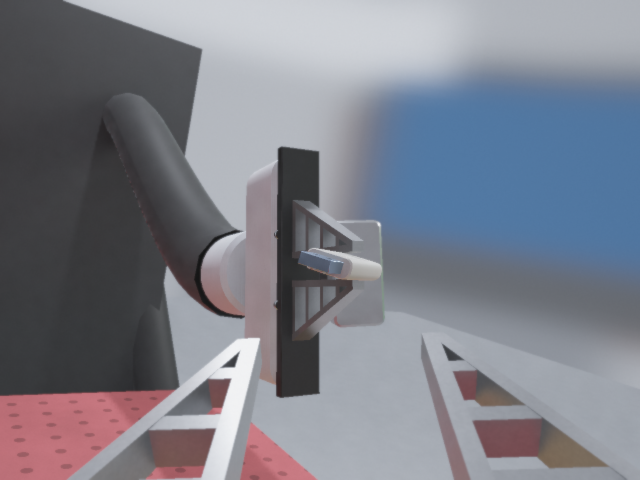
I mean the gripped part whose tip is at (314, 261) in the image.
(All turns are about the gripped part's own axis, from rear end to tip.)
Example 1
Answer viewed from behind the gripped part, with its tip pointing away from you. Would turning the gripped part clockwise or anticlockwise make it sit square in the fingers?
Clockwise

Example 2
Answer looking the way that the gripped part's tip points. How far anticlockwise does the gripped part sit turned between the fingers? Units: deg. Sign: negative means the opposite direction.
18
